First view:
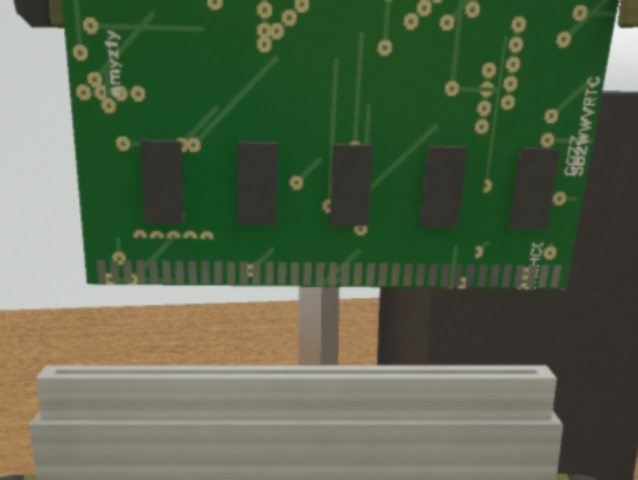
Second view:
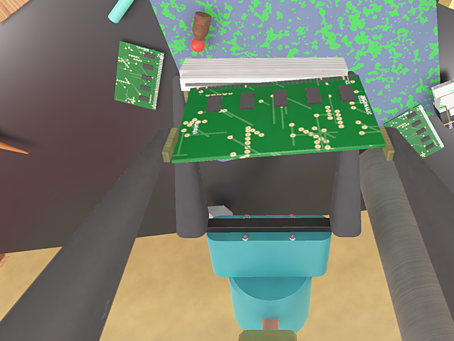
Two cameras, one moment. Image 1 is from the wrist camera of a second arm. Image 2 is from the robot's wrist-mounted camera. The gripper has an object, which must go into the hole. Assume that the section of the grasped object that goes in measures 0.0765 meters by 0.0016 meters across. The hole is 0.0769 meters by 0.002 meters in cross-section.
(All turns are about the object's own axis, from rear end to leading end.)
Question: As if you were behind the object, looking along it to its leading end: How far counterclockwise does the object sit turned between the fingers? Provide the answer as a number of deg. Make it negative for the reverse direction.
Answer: 4
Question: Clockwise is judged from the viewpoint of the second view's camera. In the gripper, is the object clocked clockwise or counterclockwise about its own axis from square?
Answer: Counterclockwise
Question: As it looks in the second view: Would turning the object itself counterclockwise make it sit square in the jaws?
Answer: No
